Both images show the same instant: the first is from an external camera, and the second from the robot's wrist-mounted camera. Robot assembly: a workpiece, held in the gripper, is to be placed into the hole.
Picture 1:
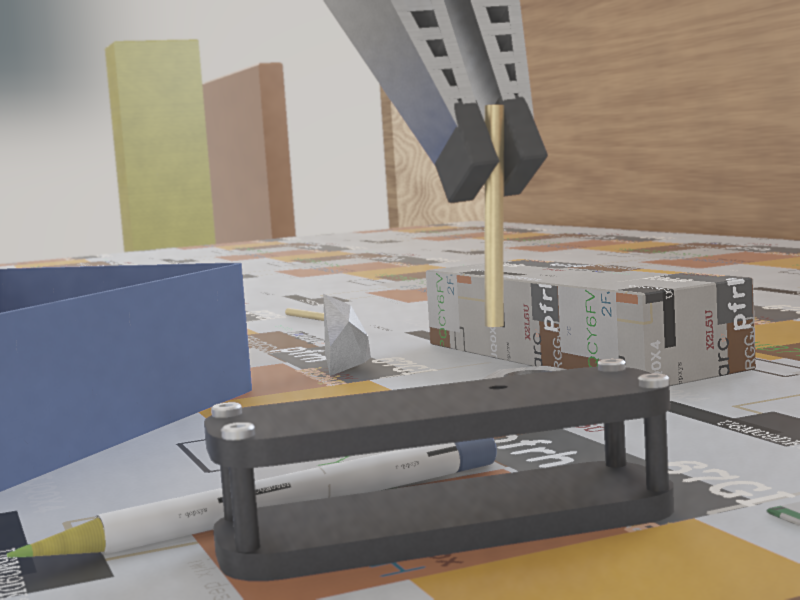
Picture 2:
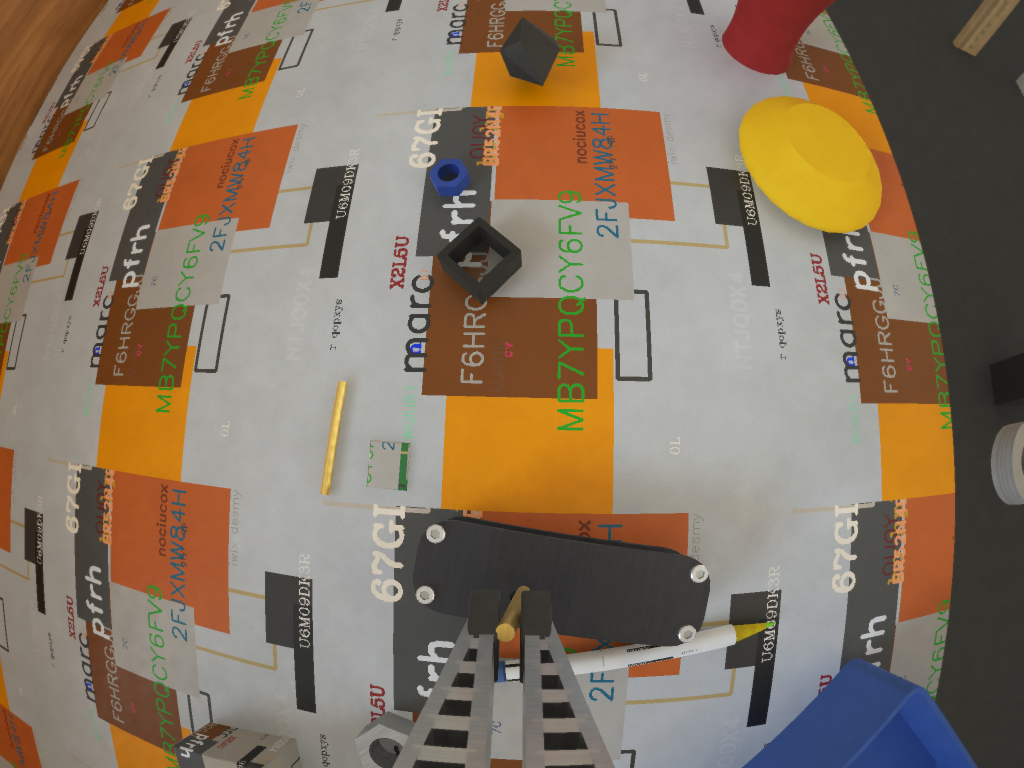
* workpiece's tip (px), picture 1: (493, 325)
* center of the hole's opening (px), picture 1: (498, 387)
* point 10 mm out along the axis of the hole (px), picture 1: (495, 343)
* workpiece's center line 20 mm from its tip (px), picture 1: (494, 234)
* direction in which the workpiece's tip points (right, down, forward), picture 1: [0.01, 0.99, 0.12]
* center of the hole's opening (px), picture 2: (516, 597)
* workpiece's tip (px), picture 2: (523, 592)
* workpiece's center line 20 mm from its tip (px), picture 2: (517, 605)
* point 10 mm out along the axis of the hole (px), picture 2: (515, 603)
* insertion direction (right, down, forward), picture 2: [0.05, 0.21, 0.98]
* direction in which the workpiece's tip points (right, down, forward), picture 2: [0.10, 0.22, 0.97]
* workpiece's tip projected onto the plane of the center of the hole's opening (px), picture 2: (524, 583)
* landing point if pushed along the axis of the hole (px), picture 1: (497, 392)

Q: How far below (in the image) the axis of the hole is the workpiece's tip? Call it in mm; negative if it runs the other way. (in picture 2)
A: -4.9

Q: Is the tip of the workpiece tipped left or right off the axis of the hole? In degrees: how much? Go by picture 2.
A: 3° right

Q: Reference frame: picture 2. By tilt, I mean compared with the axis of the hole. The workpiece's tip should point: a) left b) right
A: a

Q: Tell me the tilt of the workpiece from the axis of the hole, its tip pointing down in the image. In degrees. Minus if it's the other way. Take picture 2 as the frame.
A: +1

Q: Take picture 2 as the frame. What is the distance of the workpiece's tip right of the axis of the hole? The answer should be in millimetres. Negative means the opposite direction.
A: +2.8

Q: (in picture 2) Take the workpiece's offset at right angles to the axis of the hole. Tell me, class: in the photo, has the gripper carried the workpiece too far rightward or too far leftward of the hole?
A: It has carried it too far rightward.
